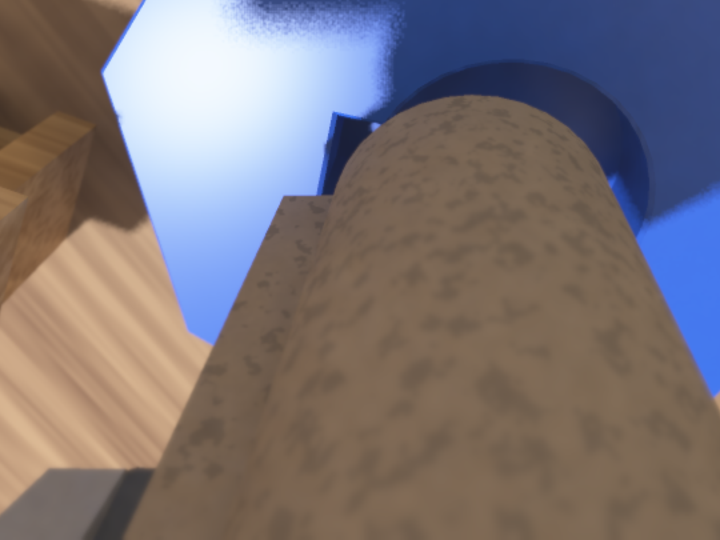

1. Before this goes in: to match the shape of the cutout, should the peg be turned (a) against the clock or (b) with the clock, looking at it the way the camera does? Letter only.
b
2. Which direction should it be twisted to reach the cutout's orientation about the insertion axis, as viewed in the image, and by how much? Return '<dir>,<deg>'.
clockwise,14
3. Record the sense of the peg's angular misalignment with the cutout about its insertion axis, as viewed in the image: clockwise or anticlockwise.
anticlockwise
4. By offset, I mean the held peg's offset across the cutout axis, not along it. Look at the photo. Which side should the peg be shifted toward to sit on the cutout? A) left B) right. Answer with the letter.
B
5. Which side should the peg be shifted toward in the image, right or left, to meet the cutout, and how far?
Right, 5.0 mm
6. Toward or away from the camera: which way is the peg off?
Toward the camera
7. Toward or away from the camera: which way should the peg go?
Away from the camera
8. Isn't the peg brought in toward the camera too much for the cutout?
Yes
